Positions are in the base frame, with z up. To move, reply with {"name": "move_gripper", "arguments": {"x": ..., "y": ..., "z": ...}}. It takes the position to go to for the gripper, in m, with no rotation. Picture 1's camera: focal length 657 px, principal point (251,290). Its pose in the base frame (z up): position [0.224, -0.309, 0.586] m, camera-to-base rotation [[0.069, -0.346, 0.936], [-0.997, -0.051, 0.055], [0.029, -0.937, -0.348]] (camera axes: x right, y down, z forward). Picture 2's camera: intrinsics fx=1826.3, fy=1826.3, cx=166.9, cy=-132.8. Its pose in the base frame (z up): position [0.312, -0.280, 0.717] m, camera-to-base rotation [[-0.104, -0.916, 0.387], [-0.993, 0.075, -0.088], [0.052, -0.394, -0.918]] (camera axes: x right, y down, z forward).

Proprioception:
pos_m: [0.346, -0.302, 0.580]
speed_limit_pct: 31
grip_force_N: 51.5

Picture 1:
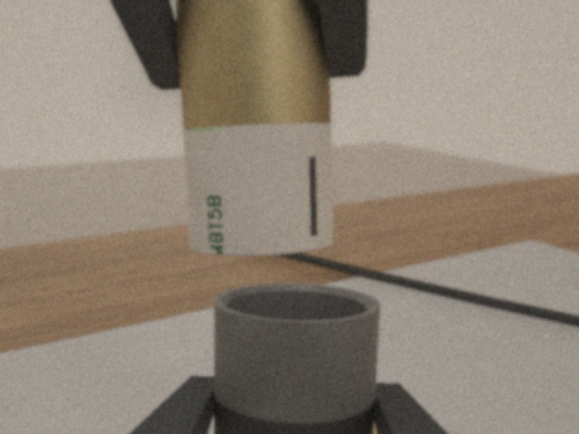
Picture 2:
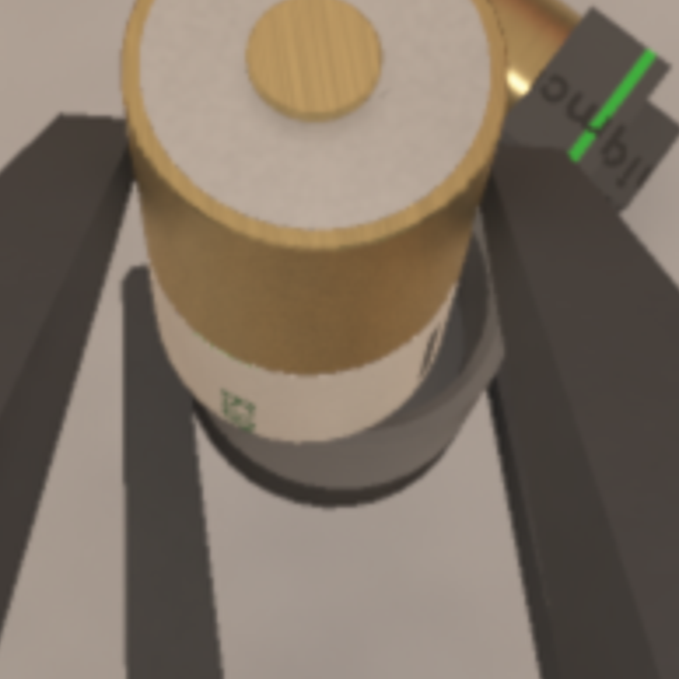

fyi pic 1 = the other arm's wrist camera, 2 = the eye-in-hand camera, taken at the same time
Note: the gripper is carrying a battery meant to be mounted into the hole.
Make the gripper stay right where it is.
{"name": "move_gripper", "arguments": {"x": 0.346, "y": -0.302, "z": 0.580}}
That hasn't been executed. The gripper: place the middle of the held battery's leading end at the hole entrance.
{"name": "move_gripper", "arguments": {"x": 0.349, "y": -0.309, "z": 0.568}}
